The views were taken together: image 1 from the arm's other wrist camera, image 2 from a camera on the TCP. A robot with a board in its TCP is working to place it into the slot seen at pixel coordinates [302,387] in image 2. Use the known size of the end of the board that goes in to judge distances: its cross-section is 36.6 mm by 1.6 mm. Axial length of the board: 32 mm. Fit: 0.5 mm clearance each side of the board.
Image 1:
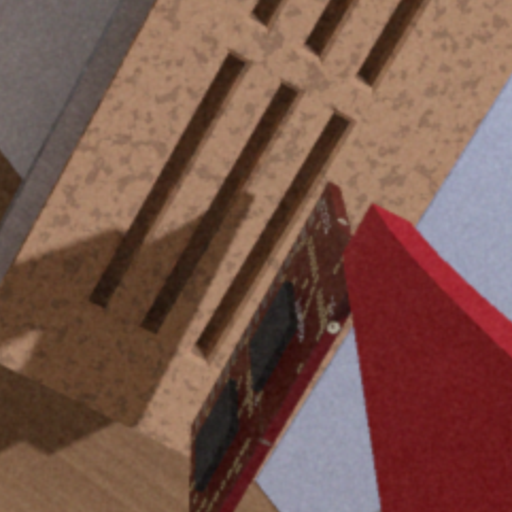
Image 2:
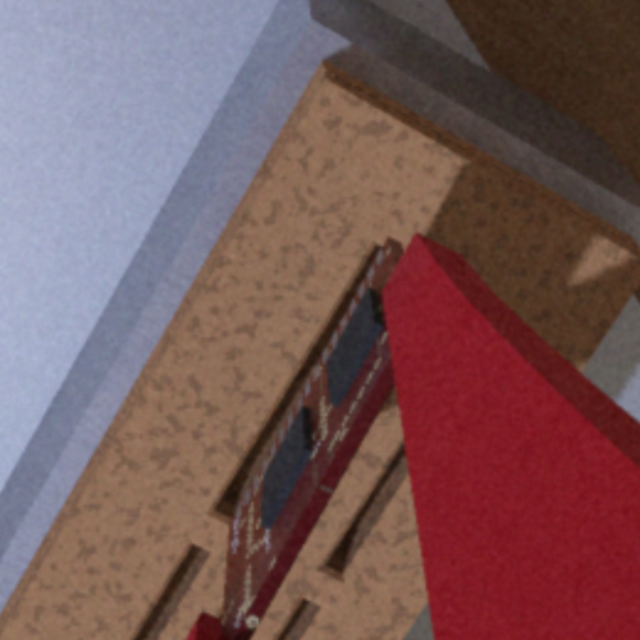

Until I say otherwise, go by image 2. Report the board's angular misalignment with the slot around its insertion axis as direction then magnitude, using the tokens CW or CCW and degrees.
CCW 2
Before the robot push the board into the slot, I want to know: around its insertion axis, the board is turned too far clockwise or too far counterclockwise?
Too far counterclockwise
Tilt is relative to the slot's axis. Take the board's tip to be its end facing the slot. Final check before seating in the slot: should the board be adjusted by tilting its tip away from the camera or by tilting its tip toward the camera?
It should be adjusted by tilting its tip 3° toward the camera.
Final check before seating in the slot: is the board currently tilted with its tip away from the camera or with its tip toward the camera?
It is tilted with its tip 3° away from the camera.
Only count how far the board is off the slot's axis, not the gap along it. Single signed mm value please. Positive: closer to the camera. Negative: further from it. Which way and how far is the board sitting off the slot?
4.7
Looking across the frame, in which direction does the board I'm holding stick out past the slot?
To the right.
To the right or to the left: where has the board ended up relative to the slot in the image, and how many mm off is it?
To the right, 1.2 mm
